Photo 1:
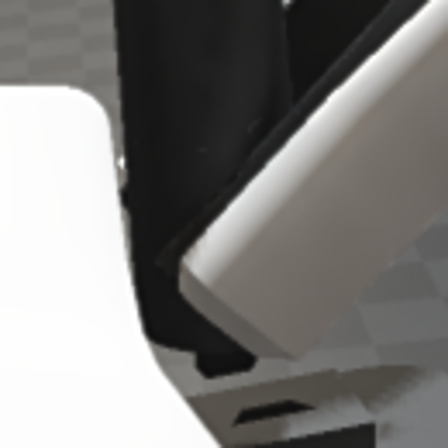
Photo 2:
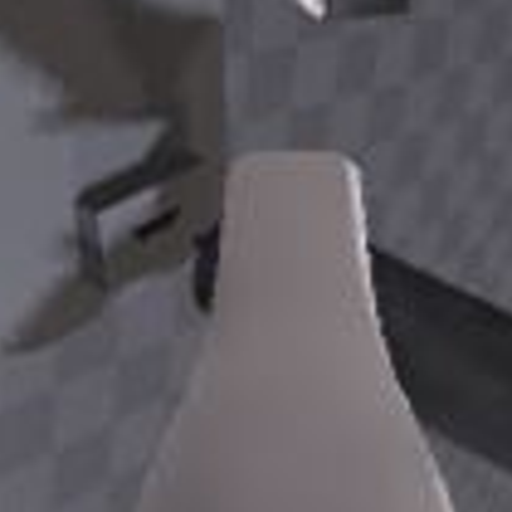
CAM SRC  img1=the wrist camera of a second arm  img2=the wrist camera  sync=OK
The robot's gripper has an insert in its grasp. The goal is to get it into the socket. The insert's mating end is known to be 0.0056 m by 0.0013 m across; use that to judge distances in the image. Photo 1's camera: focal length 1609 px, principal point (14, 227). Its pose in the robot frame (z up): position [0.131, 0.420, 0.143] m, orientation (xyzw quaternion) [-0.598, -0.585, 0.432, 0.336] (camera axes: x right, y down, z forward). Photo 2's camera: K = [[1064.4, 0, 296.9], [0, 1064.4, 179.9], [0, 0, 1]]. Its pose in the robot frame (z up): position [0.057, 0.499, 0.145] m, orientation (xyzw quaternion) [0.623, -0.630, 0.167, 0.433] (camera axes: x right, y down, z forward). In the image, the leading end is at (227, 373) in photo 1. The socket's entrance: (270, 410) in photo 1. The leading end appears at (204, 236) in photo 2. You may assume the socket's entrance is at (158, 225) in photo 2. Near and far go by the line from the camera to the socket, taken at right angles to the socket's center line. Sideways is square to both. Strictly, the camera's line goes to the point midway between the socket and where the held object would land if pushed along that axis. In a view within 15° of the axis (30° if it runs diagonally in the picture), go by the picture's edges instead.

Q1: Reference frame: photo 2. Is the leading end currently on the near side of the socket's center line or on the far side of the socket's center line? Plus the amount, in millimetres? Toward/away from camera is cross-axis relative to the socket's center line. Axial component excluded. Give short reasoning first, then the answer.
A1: Photo 2: leading end at (204, 236), socket at (158, 225)
Photo 1: leading end at (227, 373), socket at (270, 410)
Let g be the gap along the axis, d the offset away from photo 2's camera, and s the offset downward in photo 2
s ≈ -1.1 mm
In photo 2 it looks 4.8 mm out along the axis: 0.76 g + 0.65 d = 4.8
In photo 1 it looks -3.3 mm across the axis (right is positive): -0.89 d + 0.47 s = -3.3
Solving: g = 3.6 mm, d = 3.1 mm
Final answer: far side, 3.1 mm

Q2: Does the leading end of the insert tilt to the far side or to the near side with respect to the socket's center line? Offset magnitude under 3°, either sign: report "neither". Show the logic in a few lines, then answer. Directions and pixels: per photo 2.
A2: If it were straight, the insert would be seen about 52° from end-on
It's seen about 52° from end-on
Its back end leans 52 - 52 = 0°
Final answer: neither

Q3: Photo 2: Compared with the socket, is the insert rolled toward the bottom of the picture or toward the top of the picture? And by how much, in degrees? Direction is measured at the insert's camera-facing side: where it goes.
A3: 0°

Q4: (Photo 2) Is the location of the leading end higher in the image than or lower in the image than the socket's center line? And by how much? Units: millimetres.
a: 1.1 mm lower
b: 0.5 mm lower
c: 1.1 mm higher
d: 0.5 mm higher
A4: c
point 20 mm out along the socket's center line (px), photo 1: (255, 191)
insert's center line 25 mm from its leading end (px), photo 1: (204, 90)
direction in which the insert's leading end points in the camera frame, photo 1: [0.12, 0.91, 0.40]
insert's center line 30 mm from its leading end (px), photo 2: (444, 358)
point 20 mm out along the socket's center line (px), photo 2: (304, 301)
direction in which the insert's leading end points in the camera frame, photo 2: [-0.75, -0.33, 0.57]
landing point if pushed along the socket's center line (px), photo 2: (180, 224)
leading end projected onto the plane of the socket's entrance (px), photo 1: (230, 409)

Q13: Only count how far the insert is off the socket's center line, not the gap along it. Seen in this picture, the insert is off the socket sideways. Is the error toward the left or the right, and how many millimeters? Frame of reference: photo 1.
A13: Toward the left, 3.3 mm

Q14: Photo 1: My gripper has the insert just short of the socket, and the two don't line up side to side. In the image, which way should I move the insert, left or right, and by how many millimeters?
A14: Right, 3.3 mm
